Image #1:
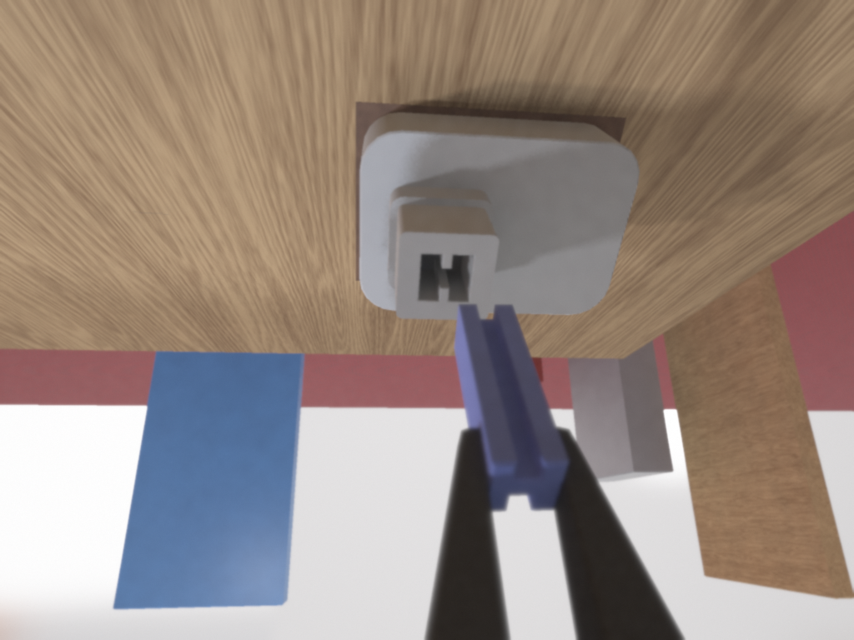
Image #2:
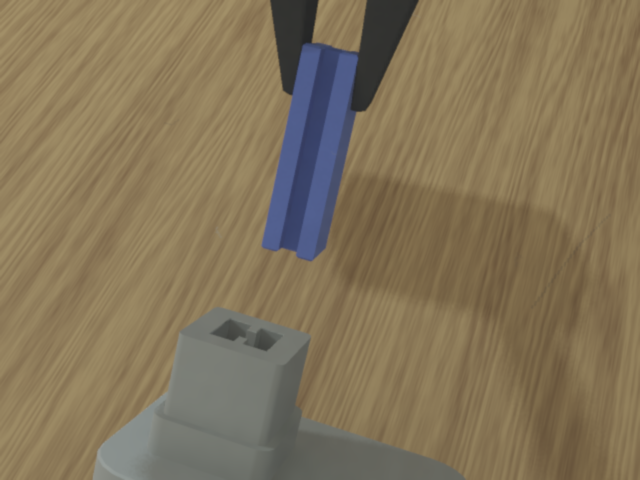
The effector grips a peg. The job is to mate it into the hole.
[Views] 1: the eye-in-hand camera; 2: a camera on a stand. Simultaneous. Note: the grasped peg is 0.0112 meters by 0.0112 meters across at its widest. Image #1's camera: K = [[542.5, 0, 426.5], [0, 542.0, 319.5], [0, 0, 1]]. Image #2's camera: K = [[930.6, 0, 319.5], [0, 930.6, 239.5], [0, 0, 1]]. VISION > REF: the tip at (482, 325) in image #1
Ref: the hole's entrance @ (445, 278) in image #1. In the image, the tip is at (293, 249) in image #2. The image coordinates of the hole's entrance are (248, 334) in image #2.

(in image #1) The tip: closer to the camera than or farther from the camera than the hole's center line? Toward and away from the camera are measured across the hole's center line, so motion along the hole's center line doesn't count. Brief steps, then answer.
Image #1: tip at (482, 325), hole at (445, 278)
Image #2: tip at (293, 249), hole at (248, 334)
Let g be the gap along the axis, d the offset away from image #1's camera, and s the offset to the right in image #1
s ≈ 5.5 mm
In image #1 it looks 11.3 mm out along the axis: 0.47 g + 0.88 d - 0.04 s = 11.3
In image #2 it looks 19.4 mm out along the axis: 0.94 g - 0.34 d + 0.02 s = 19.4
Solving: g = 21.2 mm, d = 1.8 mm
Answer: farther

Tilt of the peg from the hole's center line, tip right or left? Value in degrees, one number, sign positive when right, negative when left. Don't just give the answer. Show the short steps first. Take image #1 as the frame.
Tip at (482, 325)
30 mm back along its center line: (508, 427)
If it were straight, that would be at (509, 422)
The difference has a component of 2.0 px left
At about 6.03 px/mm, that's 2.0 / 6.03 = 0.3 mm
Its tail end leans asin(0.3 / 30) = 1° that way, so its tip points right
Answer: 1

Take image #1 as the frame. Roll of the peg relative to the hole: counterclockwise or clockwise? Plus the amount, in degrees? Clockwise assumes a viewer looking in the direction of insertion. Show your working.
Across its tip, its midline runs from (458, 325) to (506, 325)
Matched to the hole, that would run from (458, 324) to (506, 325)
So it's rolled about 1° counterclockwise
Answer: counterclockwise, 1°

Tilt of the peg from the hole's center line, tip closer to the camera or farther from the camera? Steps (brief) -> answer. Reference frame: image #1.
If it were straight, the peg would be seen about 34° from end-on
It's seen about 36° from end-on
Its tail end leans 36 - 34 = 2° farther from the camera, so its tip points closer to the camera
Answer: closer

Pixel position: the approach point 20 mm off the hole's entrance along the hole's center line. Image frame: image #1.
(454, 322)

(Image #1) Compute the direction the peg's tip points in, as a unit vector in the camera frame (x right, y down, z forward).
[-0.06, -0.56, 0.82]

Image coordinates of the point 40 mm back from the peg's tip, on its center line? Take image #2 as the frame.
(334, 61)

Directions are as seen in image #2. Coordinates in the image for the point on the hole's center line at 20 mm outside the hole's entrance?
(267, 247)

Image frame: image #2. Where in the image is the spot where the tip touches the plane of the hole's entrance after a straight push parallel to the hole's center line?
(272, 341)

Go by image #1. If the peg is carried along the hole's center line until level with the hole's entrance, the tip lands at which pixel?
(469, 279)
